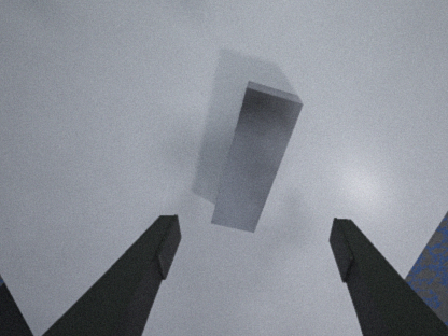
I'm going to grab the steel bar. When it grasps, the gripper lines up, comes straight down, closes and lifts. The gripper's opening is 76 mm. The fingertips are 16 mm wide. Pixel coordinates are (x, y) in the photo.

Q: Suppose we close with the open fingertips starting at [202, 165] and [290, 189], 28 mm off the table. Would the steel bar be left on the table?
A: Yes
